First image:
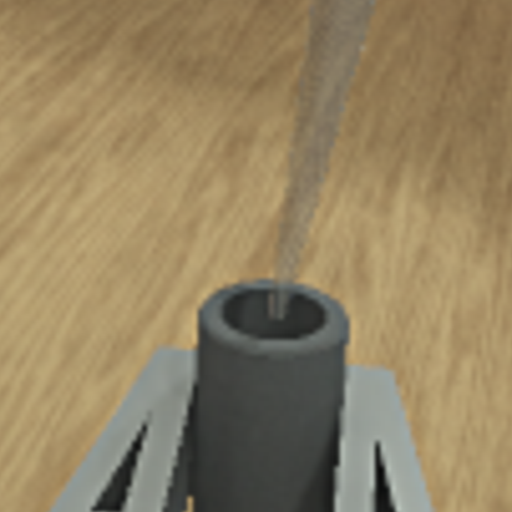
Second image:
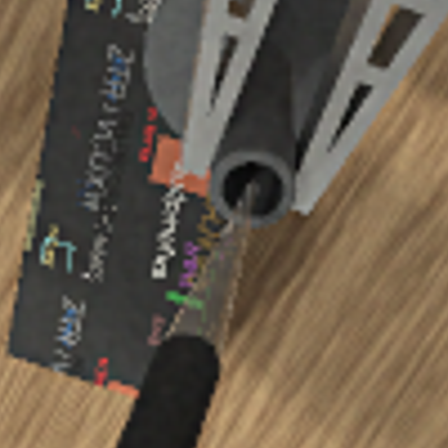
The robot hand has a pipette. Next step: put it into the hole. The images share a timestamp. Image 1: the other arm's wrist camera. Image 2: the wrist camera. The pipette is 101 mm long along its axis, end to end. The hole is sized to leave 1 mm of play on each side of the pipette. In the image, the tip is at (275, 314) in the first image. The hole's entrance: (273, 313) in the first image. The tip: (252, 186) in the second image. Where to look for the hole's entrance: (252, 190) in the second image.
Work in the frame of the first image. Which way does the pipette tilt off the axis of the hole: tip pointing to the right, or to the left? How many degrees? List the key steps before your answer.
Tip at (275, 314)
20 mm back along its center line: (319, 111)
If it were straight, that would be at (286, 111)
The difference has a component of 32.3 px to the right
At about 11.05 px/mm, that's 32.3 / 11.05 = 2.9 mm
Its tail end leans asin(2.9 / 20) = 8° that way, so its tip points to the left
Answer: 8° left
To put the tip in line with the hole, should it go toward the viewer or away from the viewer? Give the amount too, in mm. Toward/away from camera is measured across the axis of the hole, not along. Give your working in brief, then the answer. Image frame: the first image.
The first image: tip at (275, 314), hole at (273, 313)
The second image: tip at (252, 186), hole at (252, 190)
Let g be the gap along the axis, d the offset away from the first image's camera, and s the offset to the right in the first image
s ≈ 0.2 mm
In the first image it looks -0.1 mm out along the axis: 0.88 g + 0.47 d = -0.1
In the second image it looks -0.6 mm out along the axis: 0.45 g + 0.86 d - 0.25 s = -0.6
Solving: g = 0.3 mm, d = -0.8 mm
Answer: 0.8 mm away
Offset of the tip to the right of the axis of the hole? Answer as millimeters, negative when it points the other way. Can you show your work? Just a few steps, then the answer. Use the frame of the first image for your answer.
Tip at (275, 314), hole at (273, 313)
Gap along the axis ≈ 0.3 mm
Pushed straight in, it lands at (275, 317)
Its miss has a component of 1.9 px to the right
Scale that way ≈ 10.74 px/mm
Offset = 1.9 / 10.74 = 0.2 mm
Answer: +0.2
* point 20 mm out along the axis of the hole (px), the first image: (284, 111)
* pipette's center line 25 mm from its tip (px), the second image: (223, 264)
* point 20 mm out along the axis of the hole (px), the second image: (251, 250)
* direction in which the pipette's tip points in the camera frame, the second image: [0.24, -0.39, 0.89]
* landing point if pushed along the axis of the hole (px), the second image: (253, 185)
